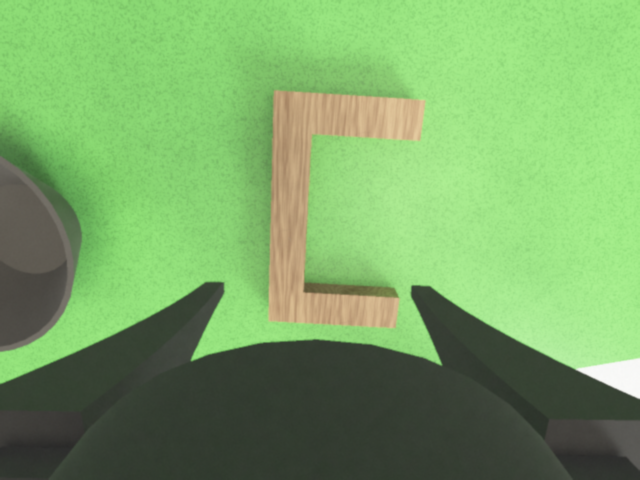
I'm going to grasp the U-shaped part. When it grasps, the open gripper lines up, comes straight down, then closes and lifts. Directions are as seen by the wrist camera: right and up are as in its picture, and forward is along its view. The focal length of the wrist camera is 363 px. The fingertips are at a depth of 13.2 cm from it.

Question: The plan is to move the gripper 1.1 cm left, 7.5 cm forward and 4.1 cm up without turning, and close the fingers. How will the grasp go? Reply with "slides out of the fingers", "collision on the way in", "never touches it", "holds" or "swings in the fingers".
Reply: never touches it

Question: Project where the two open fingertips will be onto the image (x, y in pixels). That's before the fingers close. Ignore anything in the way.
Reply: (239, 197) and (358, 199)

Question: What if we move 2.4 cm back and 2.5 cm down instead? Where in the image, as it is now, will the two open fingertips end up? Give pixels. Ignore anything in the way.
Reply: (203, 380) and (430, 384)

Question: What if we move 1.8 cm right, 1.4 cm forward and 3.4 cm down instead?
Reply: (278, 367) and (447, 370)

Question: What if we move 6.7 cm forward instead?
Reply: (256, 271) and (380, 273)

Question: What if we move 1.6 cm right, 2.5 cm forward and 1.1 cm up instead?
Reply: (277, 253) and (434, 256)
